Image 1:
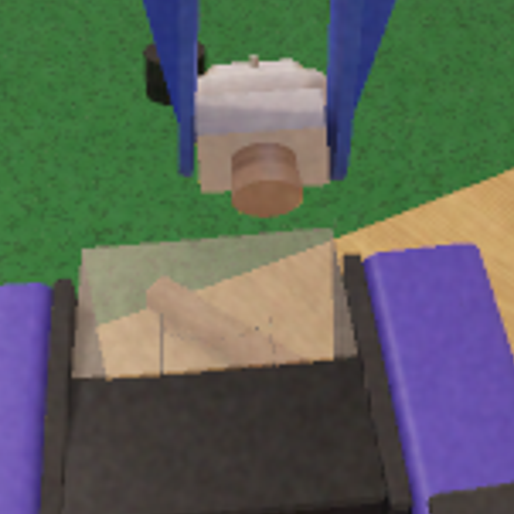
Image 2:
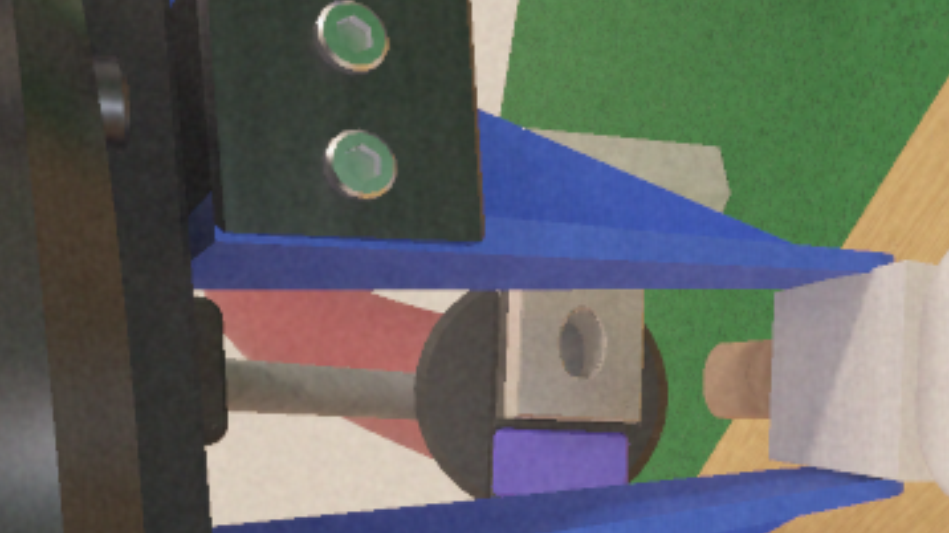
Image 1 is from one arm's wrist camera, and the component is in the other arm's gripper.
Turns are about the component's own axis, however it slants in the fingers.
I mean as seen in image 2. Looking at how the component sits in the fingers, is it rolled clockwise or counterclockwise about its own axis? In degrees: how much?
clockwise, 6°
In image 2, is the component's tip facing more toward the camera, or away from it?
away
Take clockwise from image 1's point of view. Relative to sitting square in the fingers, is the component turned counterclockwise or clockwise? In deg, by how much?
counterclockwise, 6°
